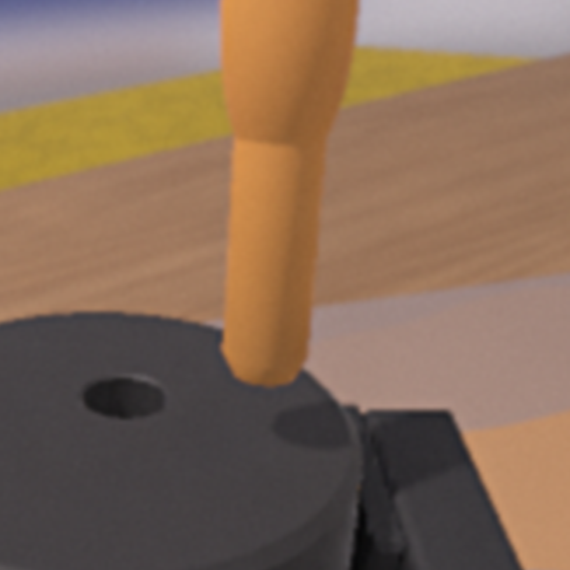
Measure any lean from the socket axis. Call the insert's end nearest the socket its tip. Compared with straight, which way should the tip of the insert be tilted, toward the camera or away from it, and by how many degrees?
Away from the camera, 5.0°
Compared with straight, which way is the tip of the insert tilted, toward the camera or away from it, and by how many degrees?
Toward the camera, 5.0°
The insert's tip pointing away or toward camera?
toward
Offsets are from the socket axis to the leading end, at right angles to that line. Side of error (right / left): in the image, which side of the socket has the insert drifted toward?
Right
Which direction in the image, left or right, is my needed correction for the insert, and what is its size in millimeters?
Left, 10.5 mm
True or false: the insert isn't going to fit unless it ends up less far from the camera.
False
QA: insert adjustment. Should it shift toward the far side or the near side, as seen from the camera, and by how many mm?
Far side, 5.1 mm
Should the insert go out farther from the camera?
Yes
